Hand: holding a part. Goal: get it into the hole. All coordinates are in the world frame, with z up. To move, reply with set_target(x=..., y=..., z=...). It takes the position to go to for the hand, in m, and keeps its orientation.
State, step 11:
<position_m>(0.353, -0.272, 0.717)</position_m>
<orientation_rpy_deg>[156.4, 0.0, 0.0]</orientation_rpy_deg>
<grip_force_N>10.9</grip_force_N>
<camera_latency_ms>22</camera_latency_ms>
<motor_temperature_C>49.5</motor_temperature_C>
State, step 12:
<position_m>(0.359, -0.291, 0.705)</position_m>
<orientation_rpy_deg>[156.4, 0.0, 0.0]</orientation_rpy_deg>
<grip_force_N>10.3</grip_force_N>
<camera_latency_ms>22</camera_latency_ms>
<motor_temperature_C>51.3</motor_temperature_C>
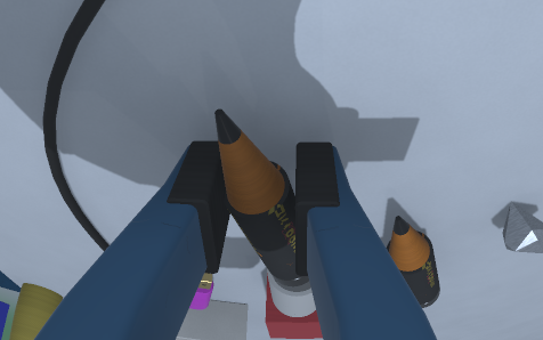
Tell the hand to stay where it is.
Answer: set_target(x=0.359, y=-0.291, z=0.705)
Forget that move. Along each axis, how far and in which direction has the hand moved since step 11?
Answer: (0.006, -0.019, -0.012)
